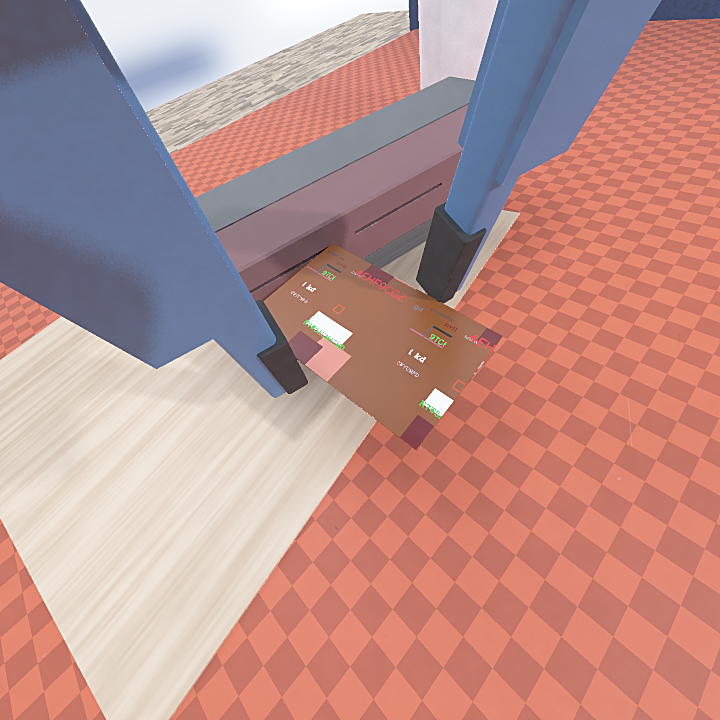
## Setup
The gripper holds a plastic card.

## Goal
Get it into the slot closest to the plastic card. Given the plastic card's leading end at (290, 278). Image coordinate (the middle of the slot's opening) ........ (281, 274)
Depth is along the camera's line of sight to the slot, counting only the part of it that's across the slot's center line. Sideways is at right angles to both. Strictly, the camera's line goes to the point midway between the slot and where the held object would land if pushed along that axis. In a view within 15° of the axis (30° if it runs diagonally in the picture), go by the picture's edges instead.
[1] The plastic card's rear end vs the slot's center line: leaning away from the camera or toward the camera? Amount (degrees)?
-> 13° away
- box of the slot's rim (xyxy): [228, 246, 330, 305]
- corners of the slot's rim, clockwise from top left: (228, 303), (329, 246), (330, 248), (230, 305)
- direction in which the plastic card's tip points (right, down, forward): [-0.76, -0.53, 0.38]
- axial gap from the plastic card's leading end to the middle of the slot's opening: 6.7 mm
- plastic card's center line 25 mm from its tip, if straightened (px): (319, 307)
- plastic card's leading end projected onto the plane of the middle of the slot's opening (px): (284, 271)
